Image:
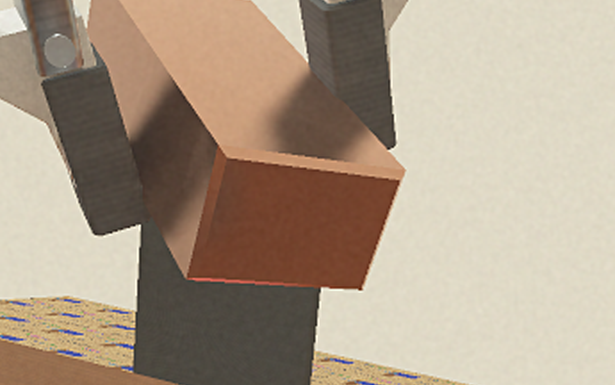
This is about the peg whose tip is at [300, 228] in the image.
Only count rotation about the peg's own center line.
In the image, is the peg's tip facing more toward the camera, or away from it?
toward
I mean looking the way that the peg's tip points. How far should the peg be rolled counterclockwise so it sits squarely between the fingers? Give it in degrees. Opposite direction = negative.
-25
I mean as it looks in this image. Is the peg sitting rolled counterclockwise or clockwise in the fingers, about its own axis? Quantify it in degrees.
clockwise, 25 deg
